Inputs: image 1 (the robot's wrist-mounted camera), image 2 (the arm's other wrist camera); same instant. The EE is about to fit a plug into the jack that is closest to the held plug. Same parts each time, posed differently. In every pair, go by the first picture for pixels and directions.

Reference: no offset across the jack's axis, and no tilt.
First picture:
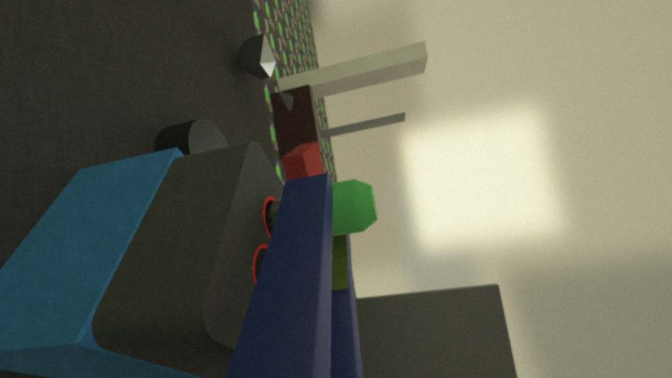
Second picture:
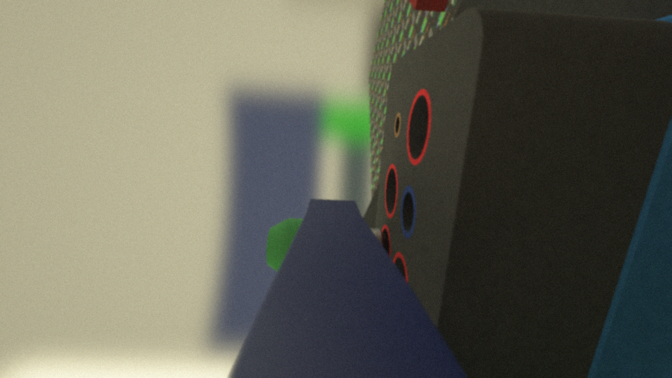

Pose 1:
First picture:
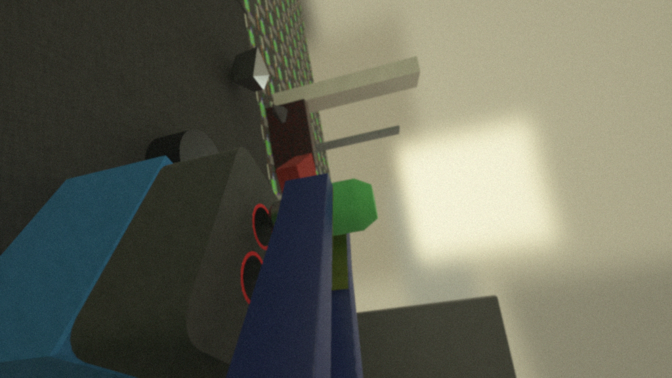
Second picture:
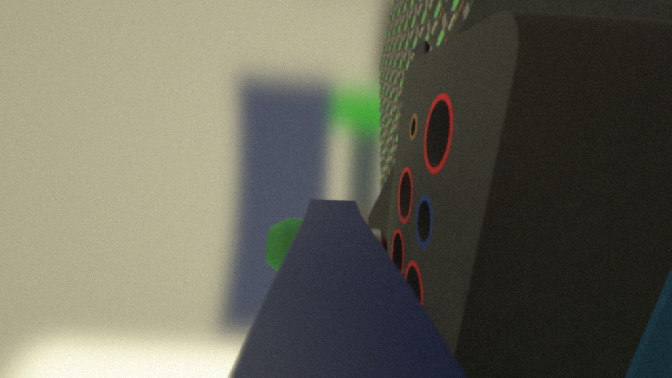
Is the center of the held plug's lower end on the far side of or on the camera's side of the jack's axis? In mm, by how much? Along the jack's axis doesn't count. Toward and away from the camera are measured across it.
1.8 mm to the far side
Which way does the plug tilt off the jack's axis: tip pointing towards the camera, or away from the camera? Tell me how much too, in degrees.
0°
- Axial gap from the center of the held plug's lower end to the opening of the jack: 4.9 mm

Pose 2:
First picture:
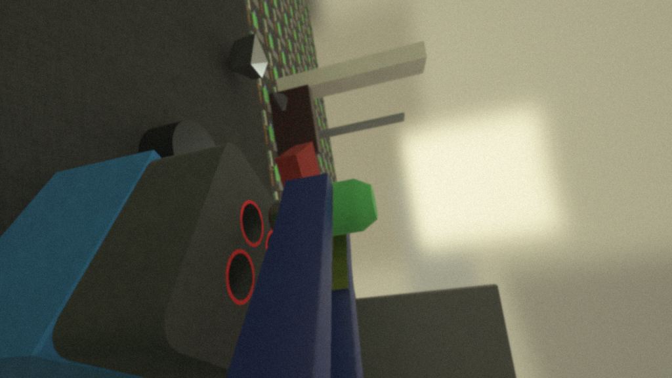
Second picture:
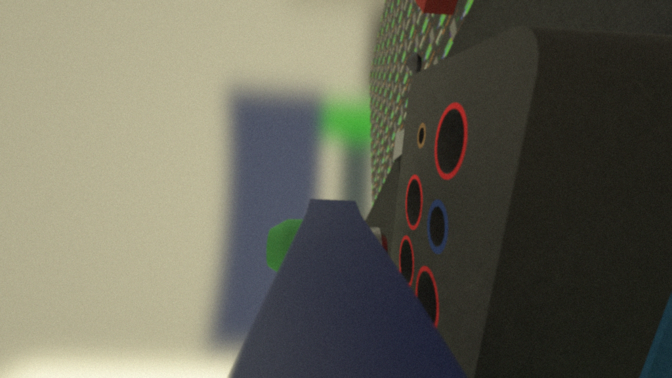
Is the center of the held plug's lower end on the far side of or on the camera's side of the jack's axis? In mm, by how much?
4.9 mm to the far side
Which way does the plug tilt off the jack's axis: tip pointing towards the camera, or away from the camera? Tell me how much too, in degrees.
1° away
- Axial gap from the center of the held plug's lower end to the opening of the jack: 8.8 mm
